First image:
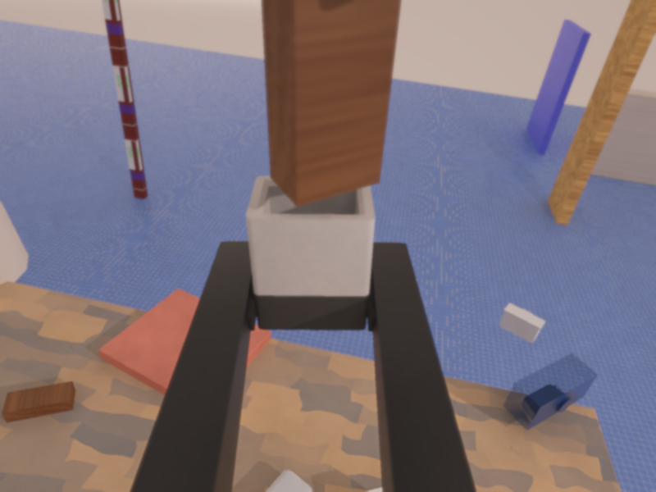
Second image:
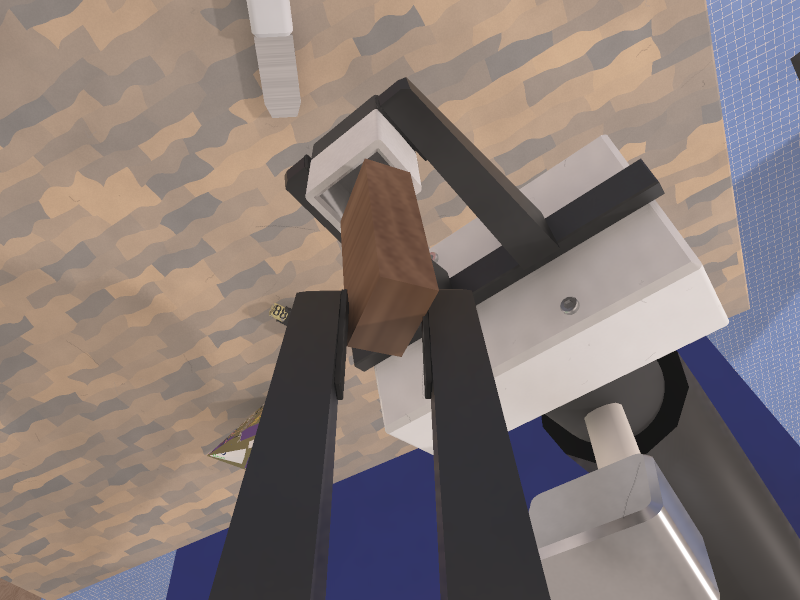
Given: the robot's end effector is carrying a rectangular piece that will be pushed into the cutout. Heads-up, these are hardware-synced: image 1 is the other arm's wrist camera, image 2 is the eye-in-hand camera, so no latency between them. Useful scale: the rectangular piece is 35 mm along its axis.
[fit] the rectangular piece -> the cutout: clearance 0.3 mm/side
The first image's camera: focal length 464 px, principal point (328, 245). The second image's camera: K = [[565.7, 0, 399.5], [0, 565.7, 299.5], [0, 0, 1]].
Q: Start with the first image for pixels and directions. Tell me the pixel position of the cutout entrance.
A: (311, 196)
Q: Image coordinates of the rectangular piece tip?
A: (324, 180)
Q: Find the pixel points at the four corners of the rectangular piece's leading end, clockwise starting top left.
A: (270, 177), (348, 157), (379, 182), (296, 206)
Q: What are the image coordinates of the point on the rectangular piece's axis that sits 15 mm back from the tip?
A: (328, 87)
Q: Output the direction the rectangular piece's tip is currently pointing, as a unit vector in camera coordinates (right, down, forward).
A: [-0.03, 0.78, 0.63]
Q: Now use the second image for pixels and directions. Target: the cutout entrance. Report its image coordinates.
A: (363, 192)
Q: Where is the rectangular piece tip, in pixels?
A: (374, 197)
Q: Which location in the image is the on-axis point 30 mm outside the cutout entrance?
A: (363, 283)
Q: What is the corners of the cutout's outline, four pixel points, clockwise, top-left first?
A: (319, 197), (377, 153), (408, 188), (351, 229)
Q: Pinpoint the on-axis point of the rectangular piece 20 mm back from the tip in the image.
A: (382, 258)
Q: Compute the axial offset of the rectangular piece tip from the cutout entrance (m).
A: 0.0033 m
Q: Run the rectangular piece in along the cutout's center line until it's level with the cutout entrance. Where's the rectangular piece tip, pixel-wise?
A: (374, 189)
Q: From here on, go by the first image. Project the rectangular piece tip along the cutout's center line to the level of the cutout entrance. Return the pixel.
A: (324, 198)
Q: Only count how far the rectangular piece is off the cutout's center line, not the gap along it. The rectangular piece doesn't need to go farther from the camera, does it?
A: Yes, it does.
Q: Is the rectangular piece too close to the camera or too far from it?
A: Too close
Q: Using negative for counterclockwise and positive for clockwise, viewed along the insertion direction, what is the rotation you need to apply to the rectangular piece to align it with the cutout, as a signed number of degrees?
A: +30.2°
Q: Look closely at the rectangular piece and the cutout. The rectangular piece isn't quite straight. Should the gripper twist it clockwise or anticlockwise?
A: clockwise
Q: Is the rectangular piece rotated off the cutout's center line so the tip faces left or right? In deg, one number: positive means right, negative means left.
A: -1.3
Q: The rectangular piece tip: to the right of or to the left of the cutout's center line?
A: right
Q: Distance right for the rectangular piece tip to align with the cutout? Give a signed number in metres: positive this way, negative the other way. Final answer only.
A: -0.0022
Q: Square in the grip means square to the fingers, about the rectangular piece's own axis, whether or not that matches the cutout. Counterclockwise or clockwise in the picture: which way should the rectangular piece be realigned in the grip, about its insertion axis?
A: counterclockwise
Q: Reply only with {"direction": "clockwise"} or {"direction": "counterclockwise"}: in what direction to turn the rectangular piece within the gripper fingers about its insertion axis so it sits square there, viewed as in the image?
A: {"direction": "counterclockwise"}
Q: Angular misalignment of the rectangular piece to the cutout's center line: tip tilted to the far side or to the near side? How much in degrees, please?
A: far side, 3.6°
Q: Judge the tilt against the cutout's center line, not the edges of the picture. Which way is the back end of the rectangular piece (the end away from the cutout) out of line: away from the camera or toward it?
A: Toward it
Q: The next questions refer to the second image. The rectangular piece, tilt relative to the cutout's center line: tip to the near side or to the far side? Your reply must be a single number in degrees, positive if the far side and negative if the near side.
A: -1.9
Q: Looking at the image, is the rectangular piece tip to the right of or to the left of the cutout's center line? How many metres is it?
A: right, 0.0021 m
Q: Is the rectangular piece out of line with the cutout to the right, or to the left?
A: right
